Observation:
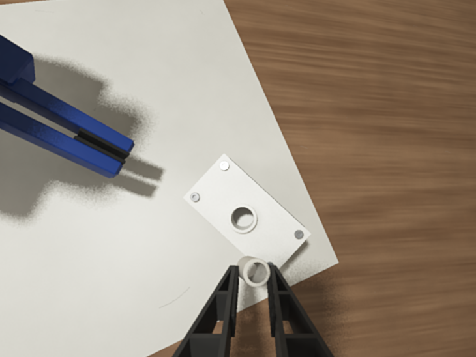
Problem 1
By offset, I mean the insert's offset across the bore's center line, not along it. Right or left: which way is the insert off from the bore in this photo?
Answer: It's off to the right.
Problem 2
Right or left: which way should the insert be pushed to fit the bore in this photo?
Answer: It should be pushed to the left.
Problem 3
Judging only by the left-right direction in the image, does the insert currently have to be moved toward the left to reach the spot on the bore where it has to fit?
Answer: Yes
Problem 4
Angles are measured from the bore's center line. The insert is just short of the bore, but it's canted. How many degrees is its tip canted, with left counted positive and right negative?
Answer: +12.9°
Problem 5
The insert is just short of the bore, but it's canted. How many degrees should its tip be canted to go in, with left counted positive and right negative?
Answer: -12.9°
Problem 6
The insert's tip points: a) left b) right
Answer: a
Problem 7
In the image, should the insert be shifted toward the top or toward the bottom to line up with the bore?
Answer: Toward the top
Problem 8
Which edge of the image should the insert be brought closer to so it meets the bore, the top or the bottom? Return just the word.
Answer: top
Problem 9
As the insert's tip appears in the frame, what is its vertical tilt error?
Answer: Tip tilted down
